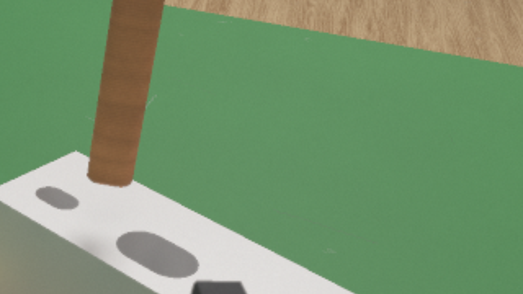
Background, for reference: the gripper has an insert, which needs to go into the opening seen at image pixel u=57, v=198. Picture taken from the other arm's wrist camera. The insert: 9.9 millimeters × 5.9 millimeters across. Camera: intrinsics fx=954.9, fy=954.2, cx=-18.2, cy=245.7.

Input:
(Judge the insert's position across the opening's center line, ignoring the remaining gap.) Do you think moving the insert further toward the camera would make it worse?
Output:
Yes
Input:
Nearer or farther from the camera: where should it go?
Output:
farther
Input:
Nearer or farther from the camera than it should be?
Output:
nearer
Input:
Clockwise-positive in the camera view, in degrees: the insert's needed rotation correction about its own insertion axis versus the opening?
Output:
33°
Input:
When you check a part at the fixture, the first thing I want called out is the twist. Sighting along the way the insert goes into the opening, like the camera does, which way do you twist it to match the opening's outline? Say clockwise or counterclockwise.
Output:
clockwise
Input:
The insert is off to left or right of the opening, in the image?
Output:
Right
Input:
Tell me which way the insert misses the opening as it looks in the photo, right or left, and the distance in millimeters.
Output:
Right, 11 millimeters
